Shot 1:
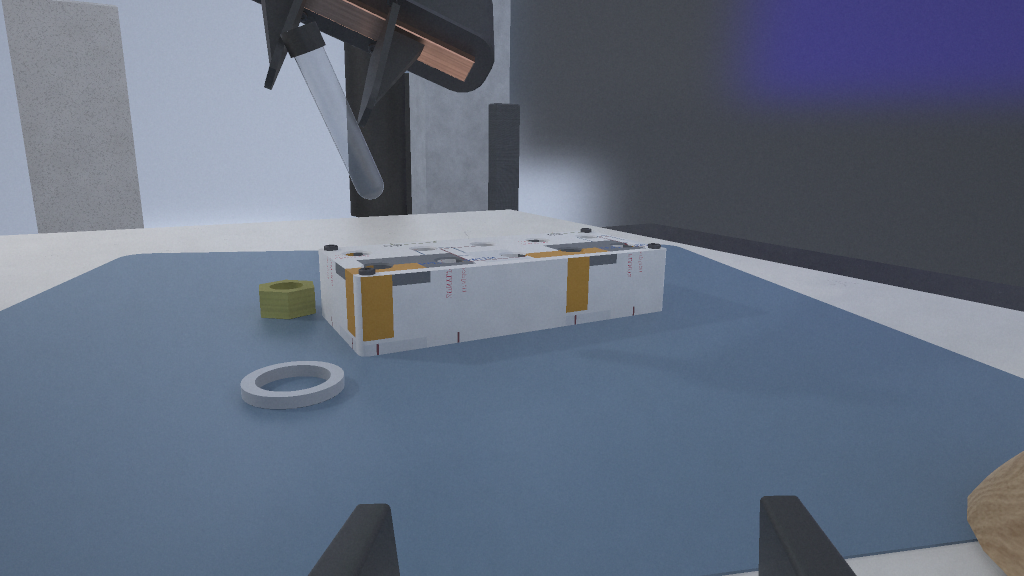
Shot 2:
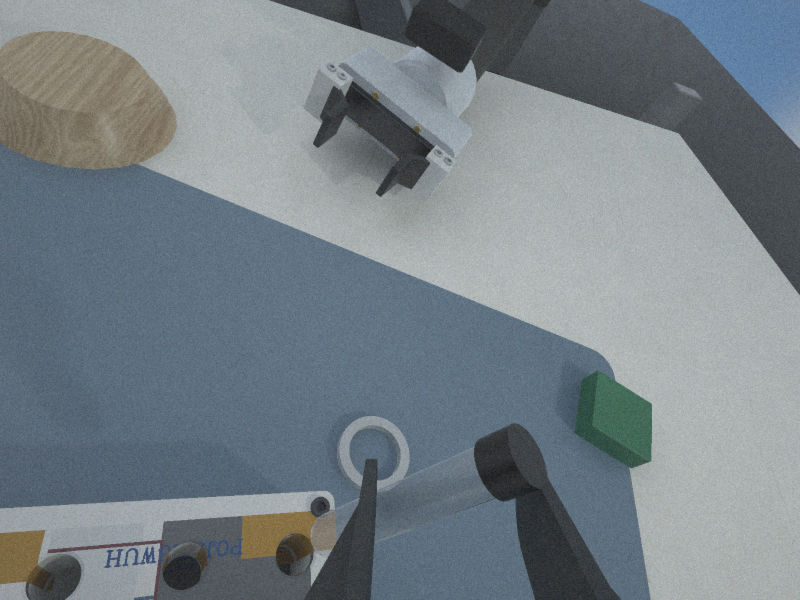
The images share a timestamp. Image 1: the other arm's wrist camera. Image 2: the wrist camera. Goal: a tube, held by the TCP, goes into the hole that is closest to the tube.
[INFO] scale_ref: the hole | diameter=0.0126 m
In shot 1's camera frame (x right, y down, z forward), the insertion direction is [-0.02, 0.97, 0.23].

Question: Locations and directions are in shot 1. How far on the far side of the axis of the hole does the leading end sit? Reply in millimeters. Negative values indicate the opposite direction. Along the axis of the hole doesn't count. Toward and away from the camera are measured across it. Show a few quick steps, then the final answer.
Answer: Shot 1: leading end at x=375, y=197, hole at x=378, y=265
Shot 2: leading end at x=318, y=539, hole at x=295, y=553
Let g be the gap along the axis, d the offset away from shot 1's camera, and s the offset to the right in shot 1
s ≈ -0.1 mm
In shot 1 it looks 28.7 mm out along the axis: 0.98 g + 0.2 d = 28.7
In shot 2 it looks 0.1 mm across the axis (down is positive): 0.75 d - 0.66 s = 0.1
Solving: g = 29.3 mm, d = 0.0 mm
Final answer: 0.0
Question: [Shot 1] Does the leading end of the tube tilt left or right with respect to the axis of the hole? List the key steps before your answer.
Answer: Leading end at x=375, y=197
50 mm back along its center line: x=321, y=80
If it were straight, that would be at x=370, y=72
The difference has a component of 48.8 px left
At about 2.64 px/mm, that's 48.8 / 2.64 = 18.5 mm
Its tail end leans asin(18.5 / 50) = 22° that way, so its leading end points right
Final answer: Right
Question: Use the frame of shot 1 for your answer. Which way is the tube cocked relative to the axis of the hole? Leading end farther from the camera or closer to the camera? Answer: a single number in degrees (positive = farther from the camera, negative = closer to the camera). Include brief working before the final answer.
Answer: If it were straight, the tube would be seen about 85° from end-on
It's seen about 75° from end-on
Its tail end leans 85 - 75 = 10° closer to the camera, so its leading end points farther from the camera
Final answer: 10
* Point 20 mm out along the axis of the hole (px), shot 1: x=376, y=219
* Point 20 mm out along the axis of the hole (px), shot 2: x=310, y=544
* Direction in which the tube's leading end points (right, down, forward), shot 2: [-0.71, 0.51, 0.49]
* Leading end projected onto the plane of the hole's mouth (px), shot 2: x=295, y=554
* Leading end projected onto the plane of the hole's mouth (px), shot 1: x=377, y=265
